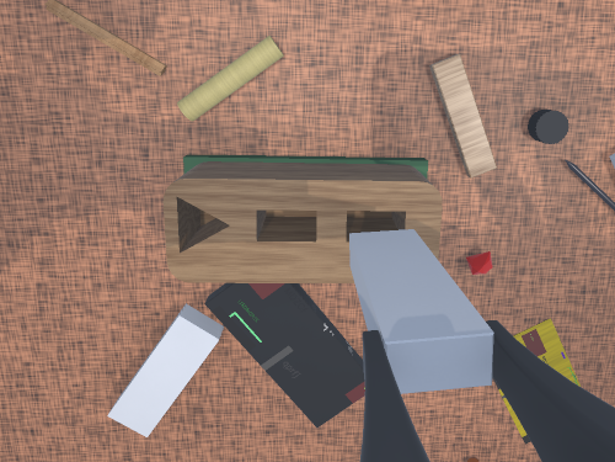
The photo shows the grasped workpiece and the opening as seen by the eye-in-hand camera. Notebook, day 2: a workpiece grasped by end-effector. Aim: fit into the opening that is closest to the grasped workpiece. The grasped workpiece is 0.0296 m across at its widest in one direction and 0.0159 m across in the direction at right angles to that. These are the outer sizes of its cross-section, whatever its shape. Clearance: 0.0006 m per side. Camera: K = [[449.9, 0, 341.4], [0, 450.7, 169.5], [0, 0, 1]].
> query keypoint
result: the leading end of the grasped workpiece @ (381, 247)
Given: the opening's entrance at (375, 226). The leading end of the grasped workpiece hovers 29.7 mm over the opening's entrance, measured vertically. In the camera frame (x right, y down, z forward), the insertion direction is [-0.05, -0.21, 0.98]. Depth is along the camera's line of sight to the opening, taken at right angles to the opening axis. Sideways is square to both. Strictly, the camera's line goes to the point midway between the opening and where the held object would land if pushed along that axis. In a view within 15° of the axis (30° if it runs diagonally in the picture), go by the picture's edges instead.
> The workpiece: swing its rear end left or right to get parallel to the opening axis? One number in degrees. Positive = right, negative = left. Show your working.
Tip at (381, 247)
50 mm back along its center line: (407, 299)
If it were straight, that would be at (401, 301)
The difference has a component of 6.5 px right
At about 2.89 px/mm, that's 6.5 / 2.89 = 2.2 mm
Its rear end leans asin(2.2 / 50) = 3° that way, so its tip points left
Answer: -3
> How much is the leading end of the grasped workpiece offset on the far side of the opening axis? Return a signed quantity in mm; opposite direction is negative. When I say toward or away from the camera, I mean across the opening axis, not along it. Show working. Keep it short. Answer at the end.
Tip at (381, 247), opening at (375, 226)
Gap along the axis ≈ 29.7 mm
Pushed straight in, it lands at (374, 226)
Its miss has a component of 1.2 px towards the camera
Scale that way ≈ 1.83 px/mm
Offset = 1.2 / 1.83 = 0.7 mm
Answer: -0.7
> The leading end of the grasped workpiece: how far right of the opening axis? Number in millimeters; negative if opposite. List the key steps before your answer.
Tip at (381, 247), opening at (375, 226)
Gap along the axis ≈ 29.7 mm
Pushed straight in, it lands at (374, 226)
Its miss has a component of 1.5 px left
Scale that way ≈ 1.92 px/mm
Offset = 1.5 / 1.92 = 0.8 mm
Answer: -0.8
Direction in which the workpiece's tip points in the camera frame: [-0.09, -0.19, 0.98]
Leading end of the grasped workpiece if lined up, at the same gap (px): (383, 248)
